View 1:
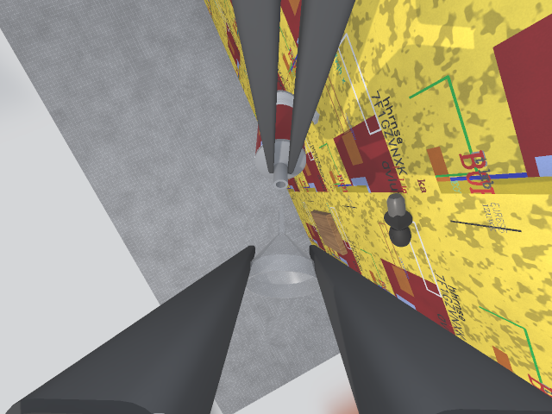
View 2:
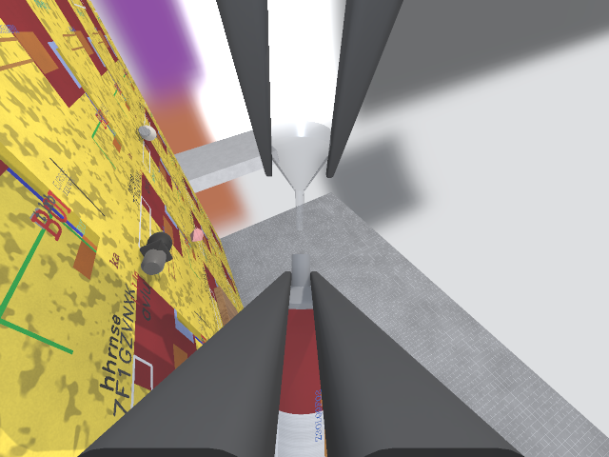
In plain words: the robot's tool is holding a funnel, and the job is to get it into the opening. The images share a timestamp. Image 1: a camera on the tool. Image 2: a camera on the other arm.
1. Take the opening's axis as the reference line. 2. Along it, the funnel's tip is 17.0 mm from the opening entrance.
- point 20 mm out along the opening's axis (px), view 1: [280, 203]
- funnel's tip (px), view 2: [299, 230]
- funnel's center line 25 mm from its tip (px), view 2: [299, 195]
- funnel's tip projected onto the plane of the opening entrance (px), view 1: [281, 190]
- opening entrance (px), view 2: [300, 254]

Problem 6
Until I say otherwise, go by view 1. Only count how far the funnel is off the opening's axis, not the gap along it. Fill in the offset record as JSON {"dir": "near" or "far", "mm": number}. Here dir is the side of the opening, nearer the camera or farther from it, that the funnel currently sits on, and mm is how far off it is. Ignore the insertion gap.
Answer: {"dir": "far", "mm": 8.2}
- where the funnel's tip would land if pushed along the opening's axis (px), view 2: [299, 254]
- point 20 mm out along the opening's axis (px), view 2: [300, 224]
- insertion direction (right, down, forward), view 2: [0.00, 0.99, -0.11]

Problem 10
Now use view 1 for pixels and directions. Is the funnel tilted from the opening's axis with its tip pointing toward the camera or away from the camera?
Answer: away
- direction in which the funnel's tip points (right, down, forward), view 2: [0.00, 1.00, -0.03]

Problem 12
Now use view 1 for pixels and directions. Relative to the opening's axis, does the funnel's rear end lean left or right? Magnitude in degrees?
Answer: 0°
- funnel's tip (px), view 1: [281, 206]
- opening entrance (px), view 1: [280, 184]
